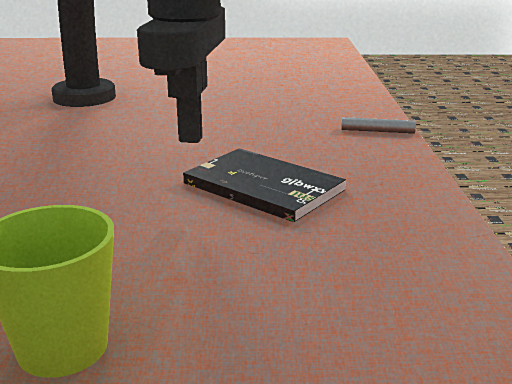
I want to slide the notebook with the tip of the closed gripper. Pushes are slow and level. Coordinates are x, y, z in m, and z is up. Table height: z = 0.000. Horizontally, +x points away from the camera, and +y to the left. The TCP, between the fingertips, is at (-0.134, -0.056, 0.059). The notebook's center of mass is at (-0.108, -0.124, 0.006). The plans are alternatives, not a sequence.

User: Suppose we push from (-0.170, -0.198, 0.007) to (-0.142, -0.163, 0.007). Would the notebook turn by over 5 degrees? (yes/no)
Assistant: no

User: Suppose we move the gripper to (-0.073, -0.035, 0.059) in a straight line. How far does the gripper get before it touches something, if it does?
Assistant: All the way

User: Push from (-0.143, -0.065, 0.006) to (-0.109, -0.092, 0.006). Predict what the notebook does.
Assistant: It slides, and turns clockwise by about 15° (seen from above).

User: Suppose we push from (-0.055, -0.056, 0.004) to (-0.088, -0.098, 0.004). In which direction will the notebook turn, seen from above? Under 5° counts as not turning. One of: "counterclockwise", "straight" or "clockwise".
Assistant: straight

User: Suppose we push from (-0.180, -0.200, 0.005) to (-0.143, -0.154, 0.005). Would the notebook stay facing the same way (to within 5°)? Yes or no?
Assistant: Yes

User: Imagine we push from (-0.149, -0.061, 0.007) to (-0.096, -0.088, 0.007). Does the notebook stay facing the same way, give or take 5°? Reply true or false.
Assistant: false

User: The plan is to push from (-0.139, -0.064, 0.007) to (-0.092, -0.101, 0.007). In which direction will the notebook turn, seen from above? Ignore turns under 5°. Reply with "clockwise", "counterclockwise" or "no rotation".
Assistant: clockwise

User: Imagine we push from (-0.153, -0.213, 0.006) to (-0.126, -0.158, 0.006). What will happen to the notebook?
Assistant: It slides along with almost no turn.

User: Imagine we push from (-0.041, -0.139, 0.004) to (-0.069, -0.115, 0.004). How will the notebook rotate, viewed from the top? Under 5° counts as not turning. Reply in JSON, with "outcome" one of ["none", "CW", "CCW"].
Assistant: {"outcome": "CCW"}

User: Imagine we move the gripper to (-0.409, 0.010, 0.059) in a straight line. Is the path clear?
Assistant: No.
